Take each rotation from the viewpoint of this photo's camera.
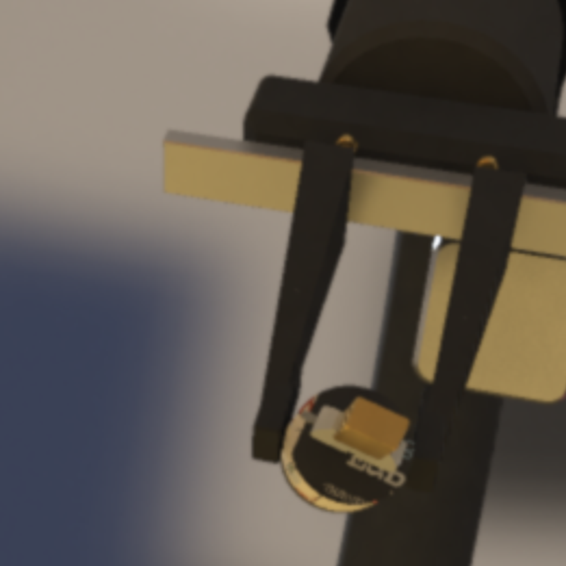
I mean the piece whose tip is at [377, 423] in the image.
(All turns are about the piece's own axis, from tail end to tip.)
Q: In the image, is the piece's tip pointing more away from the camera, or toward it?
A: toward
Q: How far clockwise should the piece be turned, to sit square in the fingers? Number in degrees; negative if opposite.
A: -13
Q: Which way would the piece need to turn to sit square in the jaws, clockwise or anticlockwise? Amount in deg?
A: anticlockwise, 13°
